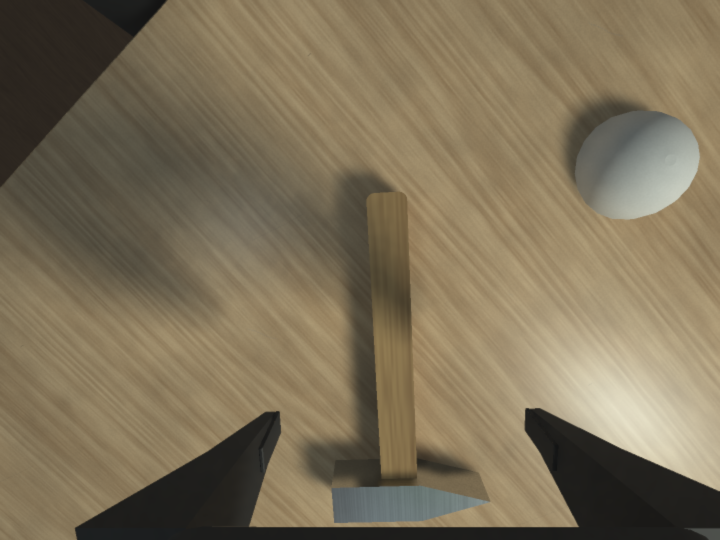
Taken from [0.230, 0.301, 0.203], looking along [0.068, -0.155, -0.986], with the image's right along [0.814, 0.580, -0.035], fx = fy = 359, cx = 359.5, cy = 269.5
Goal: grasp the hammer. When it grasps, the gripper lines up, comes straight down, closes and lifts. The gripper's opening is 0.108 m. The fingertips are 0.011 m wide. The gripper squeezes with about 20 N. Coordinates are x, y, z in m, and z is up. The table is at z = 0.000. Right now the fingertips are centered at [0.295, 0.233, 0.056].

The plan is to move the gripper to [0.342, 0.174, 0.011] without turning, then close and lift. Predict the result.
It's held firmly, and lifts cleanly.
